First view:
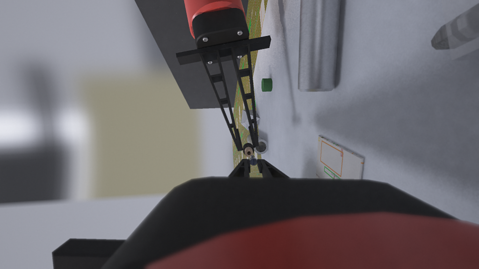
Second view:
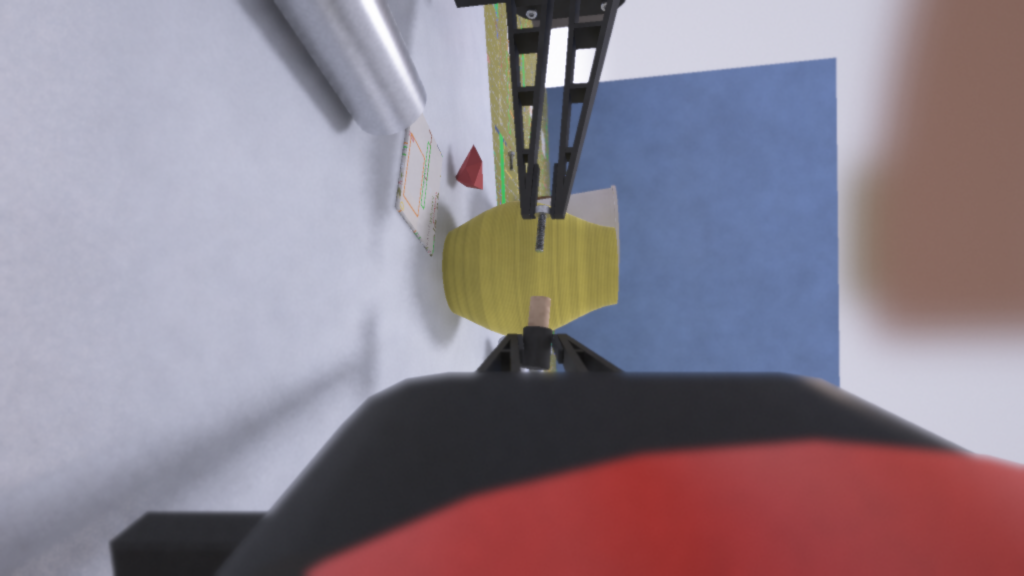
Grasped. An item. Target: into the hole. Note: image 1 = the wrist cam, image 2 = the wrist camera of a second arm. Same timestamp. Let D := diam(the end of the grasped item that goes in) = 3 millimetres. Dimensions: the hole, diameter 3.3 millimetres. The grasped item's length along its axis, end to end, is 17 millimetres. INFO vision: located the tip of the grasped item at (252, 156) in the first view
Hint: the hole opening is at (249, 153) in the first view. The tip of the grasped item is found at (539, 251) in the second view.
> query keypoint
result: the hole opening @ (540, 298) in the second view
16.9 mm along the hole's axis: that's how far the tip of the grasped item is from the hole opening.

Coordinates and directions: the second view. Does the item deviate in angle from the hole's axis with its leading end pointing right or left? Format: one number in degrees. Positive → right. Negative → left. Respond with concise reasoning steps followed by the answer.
Leading end at (539, 251)
10 mm back along its center line: (541, 224)
If it were straight, that would be at (541, 225)
The difference has a component of 0.1 px left
At about 2.8 px/mm, that's 0.1 / 2.8 = 0.0 mm
Its rear end leans asin(0.0 / 10) = 0° that way
So: 0
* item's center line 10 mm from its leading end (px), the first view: (253, 159)
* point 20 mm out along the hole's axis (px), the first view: (250, 158)
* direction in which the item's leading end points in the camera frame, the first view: [0.01, -0.13, 0.99]
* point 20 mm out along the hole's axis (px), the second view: (545, 243)
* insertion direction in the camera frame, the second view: [-0.10, 0.96, -0.25]
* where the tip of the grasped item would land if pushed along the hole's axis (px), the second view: (534, 297)
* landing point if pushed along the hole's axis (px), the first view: (251, 152)
